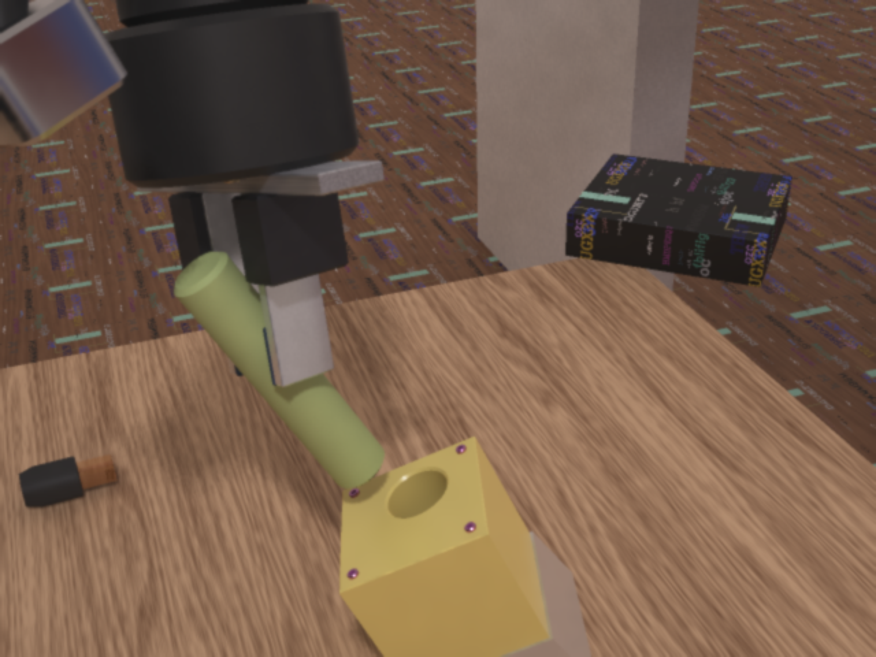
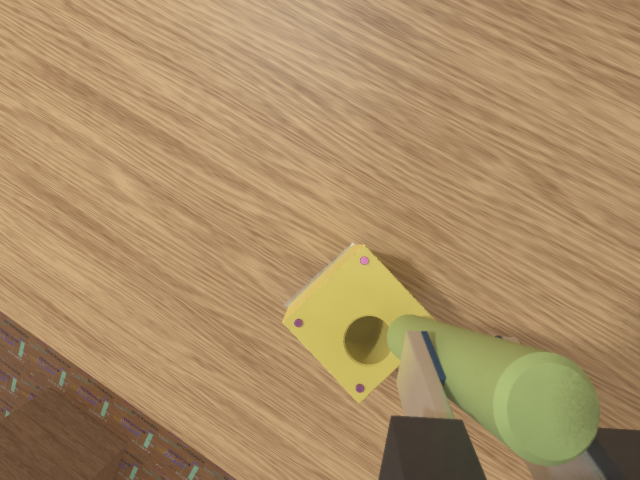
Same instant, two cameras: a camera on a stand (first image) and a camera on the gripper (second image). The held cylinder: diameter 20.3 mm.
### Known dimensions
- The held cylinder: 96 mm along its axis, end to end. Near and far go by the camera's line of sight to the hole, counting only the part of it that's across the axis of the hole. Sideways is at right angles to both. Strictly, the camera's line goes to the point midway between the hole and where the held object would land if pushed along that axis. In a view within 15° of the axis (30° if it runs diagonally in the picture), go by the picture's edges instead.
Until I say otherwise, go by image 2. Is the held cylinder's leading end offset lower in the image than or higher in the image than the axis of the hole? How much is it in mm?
higher, 4.7 mm
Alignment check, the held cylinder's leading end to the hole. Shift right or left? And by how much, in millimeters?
left, 15.5 mm
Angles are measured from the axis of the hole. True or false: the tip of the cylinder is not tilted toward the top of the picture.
True
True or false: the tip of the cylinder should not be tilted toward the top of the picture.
False
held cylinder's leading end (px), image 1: [362, 468]
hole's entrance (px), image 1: [416, 492]
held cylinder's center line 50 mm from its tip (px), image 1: [282, 372]
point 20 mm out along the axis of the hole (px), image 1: [390, 451]
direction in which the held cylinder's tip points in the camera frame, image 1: [0.49, 0.70, 0.52]
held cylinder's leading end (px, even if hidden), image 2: [408, 337]
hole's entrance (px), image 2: [369, 340]
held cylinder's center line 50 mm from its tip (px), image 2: [453, 360]
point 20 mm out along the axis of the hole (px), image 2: [376, 352]
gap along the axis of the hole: 13.0 mm
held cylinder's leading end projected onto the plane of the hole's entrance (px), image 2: [401, 330]
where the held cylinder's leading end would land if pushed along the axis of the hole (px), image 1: [379, 494]
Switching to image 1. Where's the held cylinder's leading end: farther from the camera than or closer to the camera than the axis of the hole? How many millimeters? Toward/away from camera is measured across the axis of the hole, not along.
farther, 11.4 mm
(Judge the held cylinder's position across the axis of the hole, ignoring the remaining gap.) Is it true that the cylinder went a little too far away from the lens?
Yes
